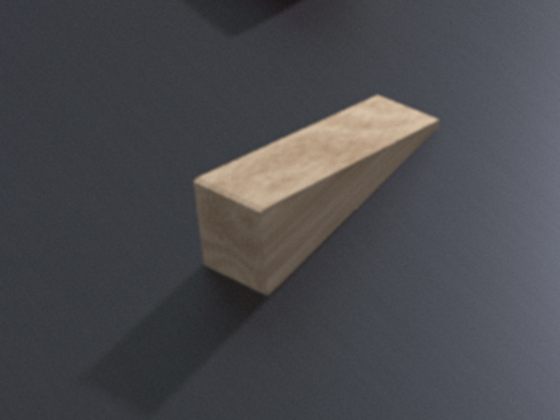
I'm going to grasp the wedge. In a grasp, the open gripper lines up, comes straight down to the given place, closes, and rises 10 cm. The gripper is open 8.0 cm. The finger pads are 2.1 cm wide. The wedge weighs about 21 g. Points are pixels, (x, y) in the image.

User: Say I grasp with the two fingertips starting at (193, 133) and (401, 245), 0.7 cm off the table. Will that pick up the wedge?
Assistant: Yes
